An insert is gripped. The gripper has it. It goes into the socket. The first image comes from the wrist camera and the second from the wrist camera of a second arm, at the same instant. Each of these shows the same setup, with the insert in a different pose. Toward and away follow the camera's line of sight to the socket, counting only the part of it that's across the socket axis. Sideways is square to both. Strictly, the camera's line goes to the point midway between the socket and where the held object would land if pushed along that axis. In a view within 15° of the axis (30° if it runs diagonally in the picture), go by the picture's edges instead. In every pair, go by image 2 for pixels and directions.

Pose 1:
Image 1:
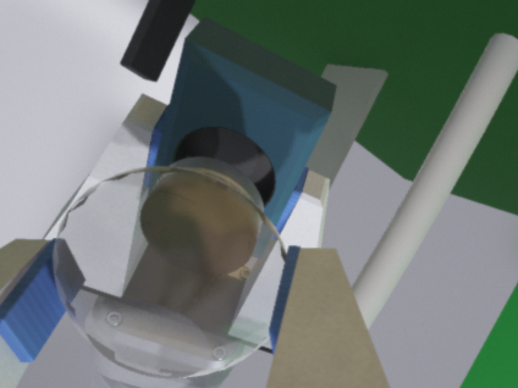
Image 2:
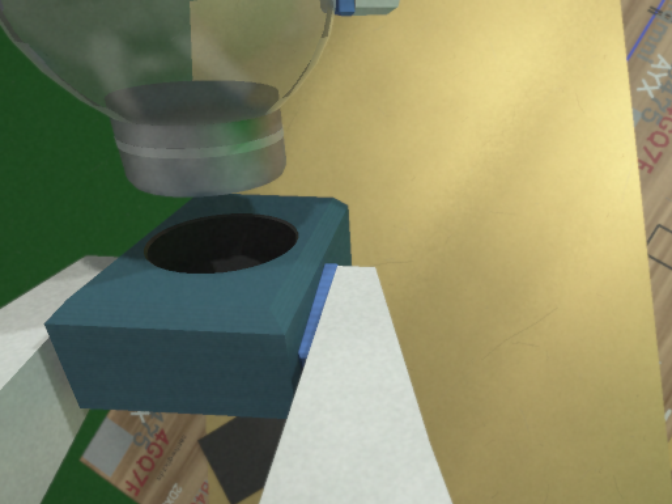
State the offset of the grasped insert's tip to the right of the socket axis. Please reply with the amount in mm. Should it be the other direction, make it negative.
0.0
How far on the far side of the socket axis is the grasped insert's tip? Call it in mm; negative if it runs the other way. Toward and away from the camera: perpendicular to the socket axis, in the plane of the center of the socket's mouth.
0.0

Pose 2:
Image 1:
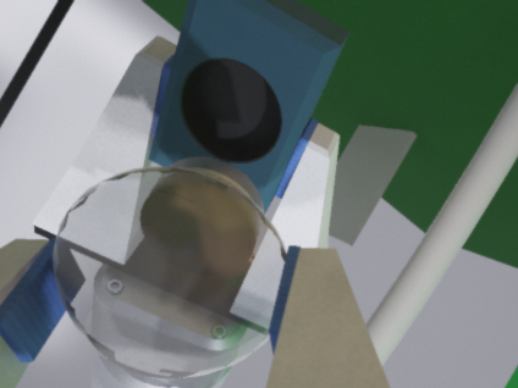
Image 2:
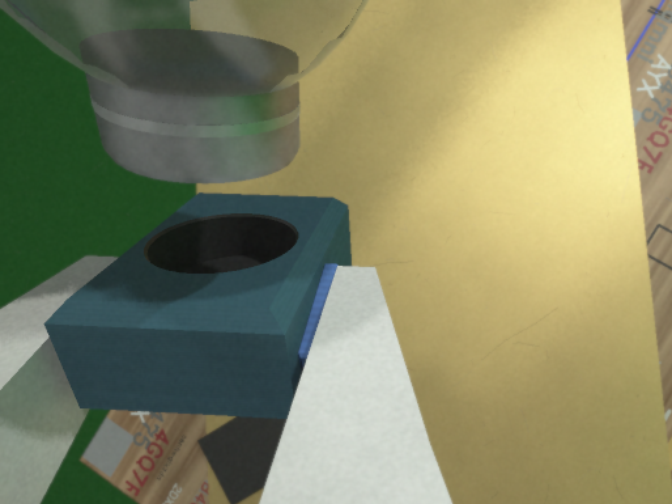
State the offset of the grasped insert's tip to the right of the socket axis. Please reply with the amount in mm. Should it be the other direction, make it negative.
+0.2
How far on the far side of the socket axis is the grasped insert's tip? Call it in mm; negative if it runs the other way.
-12.4

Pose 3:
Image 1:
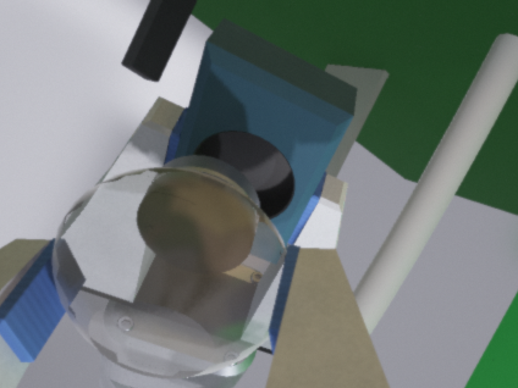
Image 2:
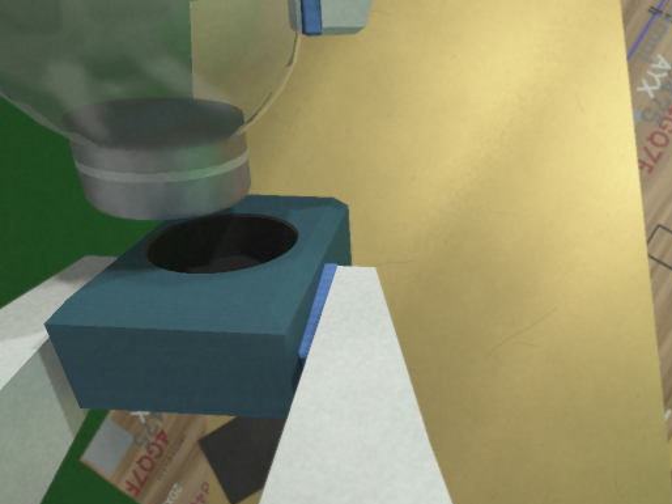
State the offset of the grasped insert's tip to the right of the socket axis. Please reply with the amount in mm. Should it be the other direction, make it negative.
-5.5

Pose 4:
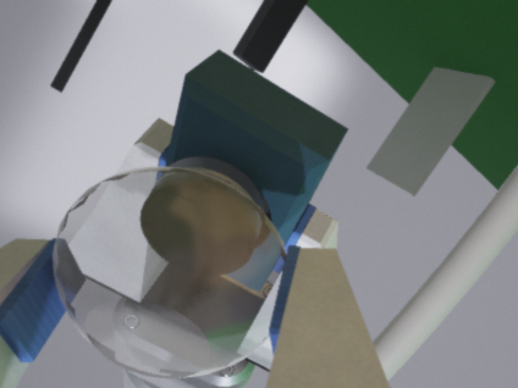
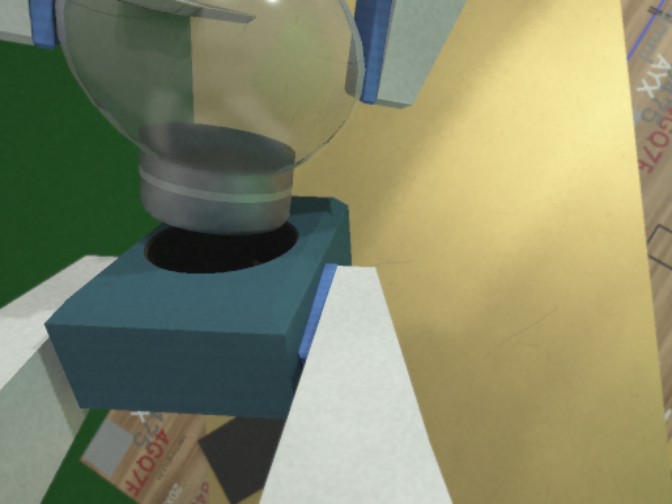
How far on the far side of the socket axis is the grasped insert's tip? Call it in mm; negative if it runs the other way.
+4.0

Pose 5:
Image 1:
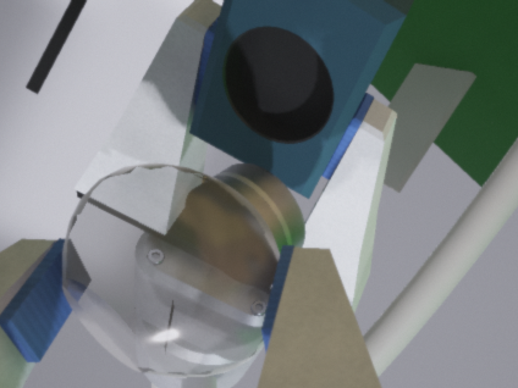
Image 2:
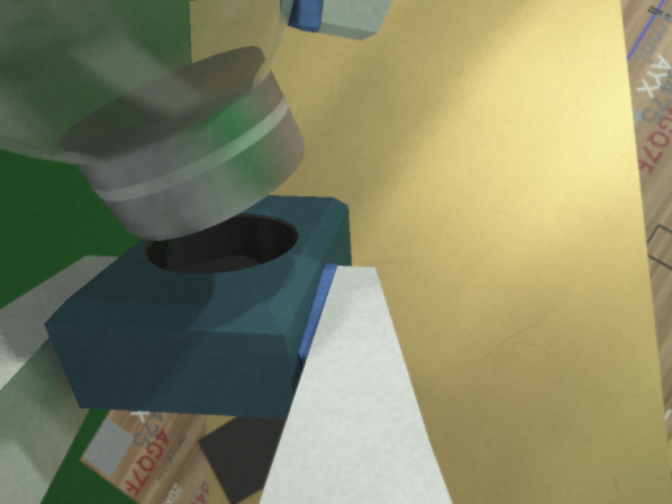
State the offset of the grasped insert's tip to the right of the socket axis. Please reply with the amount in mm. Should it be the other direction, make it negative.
+0.8
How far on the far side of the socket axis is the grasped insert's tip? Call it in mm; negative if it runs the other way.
-18.8
